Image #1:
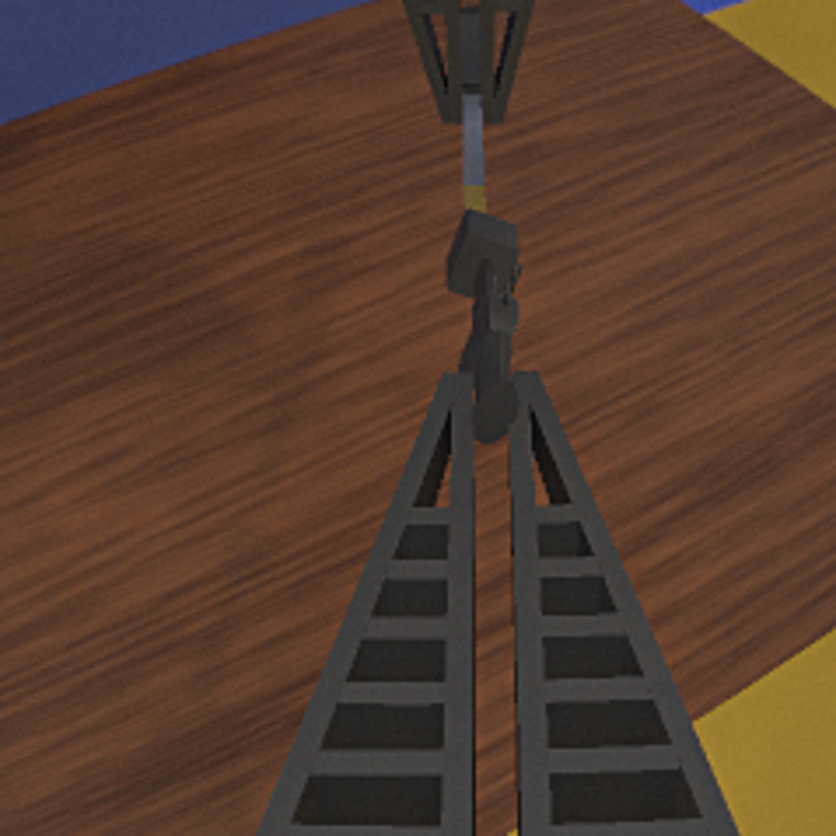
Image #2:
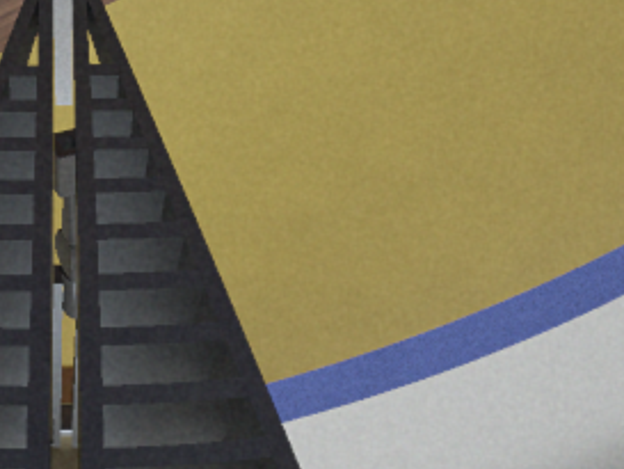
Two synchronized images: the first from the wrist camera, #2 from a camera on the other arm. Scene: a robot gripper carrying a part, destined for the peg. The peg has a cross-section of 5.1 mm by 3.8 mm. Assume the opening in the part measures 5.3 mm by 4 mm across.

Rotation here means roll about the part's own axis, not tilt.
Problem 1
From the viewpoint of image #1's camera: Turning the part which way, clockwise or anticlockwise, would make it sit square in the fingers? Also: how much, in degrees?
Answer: 21 deg anticlockwise
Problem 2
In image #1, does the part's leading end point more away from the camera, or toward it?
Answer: Away
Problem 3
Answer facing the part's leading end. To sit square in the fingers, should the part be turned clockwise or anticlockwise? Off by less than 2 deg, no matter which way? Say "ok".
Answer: Clockwise
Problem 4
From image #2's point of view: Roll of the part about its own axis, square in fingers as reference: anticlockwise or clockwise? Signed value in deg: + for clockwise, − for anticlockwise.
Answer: -21
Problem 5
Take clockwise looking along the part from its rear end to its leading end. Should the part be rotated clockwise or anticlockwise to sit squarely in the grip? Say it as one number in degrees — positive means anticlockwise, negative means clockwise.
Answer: 21
